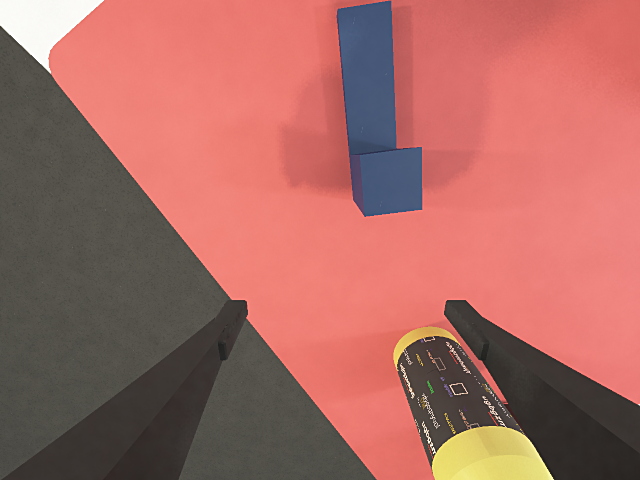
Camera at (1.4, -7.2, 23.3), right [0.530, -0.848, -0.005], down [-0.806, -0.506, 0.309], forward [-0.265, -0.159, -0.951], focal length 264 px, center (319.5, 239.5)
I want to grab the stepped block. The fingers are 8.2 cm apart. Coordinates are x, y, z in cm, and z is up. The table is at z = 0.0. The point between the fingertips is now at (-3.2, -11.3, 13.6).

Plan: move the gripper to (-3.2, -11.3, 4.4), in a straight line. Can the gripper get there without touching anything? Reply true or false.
true
